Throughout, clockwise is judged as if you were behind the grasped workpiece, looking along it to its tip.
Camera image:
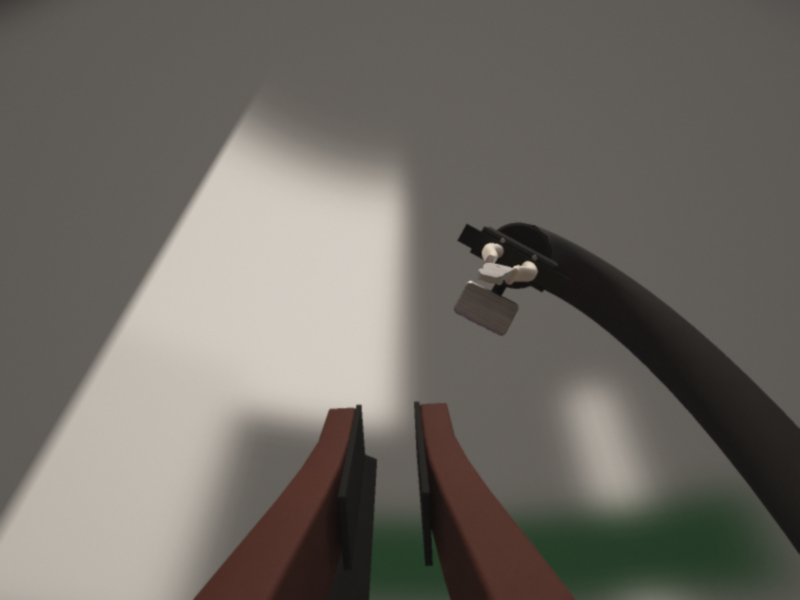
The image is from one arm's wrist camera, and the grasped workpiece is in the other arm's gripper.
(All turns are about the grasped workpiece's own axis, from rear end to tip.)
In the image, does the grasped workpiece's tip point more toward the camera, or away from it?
toward
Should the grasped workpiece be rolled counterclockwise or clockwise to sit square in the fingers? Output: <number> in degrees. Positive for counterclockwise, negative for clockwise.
16.0
